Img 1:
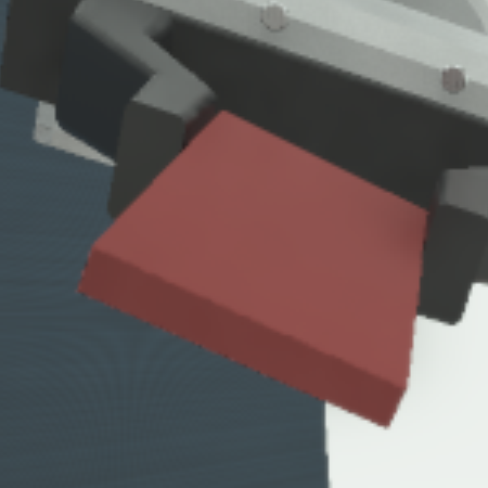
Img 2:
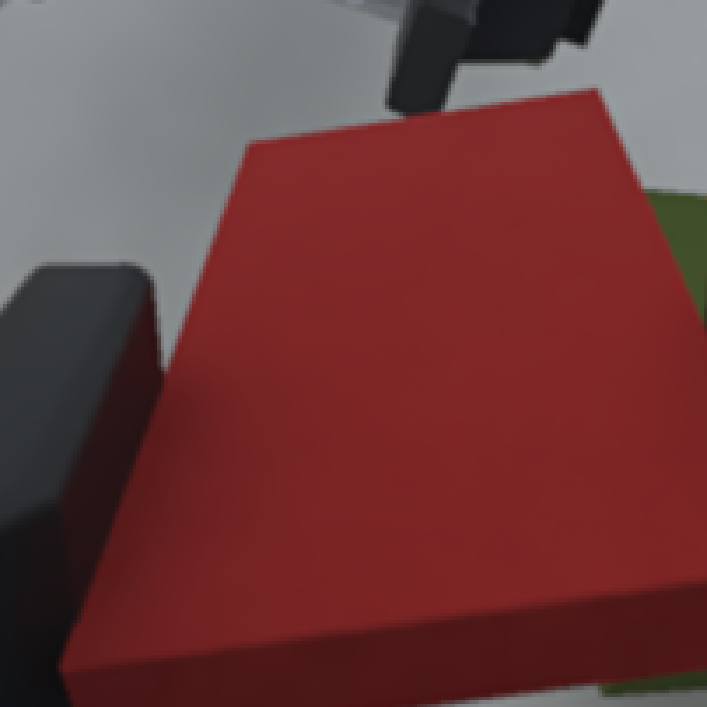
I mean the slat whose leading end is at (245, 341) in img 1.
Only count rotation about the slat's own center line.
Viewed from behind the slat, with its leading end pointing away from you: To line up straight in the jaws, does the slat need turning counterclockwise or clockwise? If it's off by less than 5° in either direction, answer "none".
Clockwise
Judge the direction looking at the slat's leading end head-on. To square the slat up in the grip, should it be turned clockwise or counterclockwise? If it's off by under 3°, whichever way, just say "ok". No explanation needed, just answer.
Counterclockwise
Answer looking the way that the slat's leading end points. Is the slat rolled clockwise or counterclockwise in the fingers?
Counterclockwise
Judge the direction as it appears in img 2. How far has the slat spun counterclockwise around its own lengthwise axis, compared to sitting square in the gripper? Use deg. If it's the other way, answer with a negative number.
+8
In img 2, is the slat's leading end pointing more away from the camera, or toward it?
Away
